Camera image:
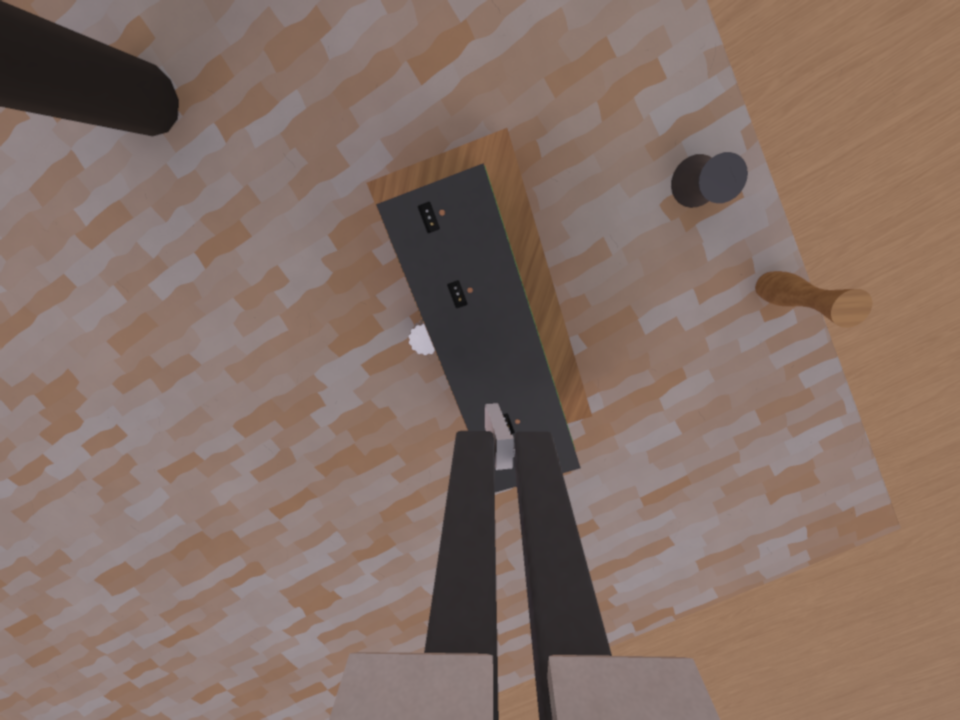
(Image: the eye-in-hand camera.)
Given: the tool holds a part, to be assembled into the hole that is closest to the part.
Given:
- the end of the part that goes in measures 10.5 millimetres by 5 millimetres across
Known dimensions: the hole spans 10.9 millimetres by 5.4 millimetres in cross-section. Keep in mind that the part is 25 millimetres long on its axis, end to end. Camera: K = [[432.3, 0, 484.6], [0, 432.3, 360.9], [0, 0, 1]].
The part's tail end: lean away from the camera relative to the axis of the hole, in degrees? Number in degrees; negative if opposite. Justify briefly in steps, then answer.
Tip at (491, 415)
20 mm back along its center line: (502, 446)
If it were straight, that would be at (491, 442)
The difference has a component of 4.8 px further from the camera
At about 2.59 px/mm, that's 4.8 / 2.59 = 1.9 mm
Its tail end leans asin(1.9 / 20) = 5° that way, so its tip points nearer to the camera
=> 5

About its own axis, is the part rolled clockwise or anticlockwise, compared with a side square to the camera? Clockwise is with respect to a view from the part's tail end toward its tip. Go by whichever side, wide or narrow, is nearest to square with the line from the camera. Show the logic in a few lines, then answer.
Across its tip, its midline runs from (484, 415) to (497, 414)
Square to the camera, that would run from (485, 417) to (497, 413)
So it's rolled about 17° clockwise
=> clockwise

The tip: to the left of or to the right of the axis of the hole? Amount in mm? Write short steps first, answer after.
Tip at (491, 415), hole at (505, 424)
Gap along the axis ≈ 26.3 mm
Pushed straight in, it lands at (491, 388)
Its miss has a component of 13.1 px to the left
Scale that way ≈ 2.25 px/mm
Offset = 13.1 / 2.25 = 5.8 mm
=> 5.8 mm left

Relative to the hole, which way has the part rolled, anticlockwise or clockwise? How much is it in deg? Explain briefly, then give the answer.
Across its tip, its midline runs from (484, 415) to (497, 414)
Matched to the hole, that would run from (485, 417) to (497, 413)
So it's rolled about 20° clockwise
=> 20 degrees clockwise

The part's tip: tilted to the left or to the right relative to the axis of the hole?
left

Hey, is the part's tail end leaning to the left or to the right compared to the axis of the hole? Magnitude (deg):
10 degrees right

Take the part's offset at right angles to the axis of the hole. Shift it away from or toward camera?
Away

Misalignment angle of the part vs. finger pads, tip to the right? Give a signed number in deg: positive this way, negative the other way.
-10
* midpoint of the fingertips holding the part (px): (503, 444)
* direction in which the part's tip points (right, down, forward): [-0.17, -0.41, 0.90]
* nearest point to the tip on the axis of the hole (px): (508, 456)
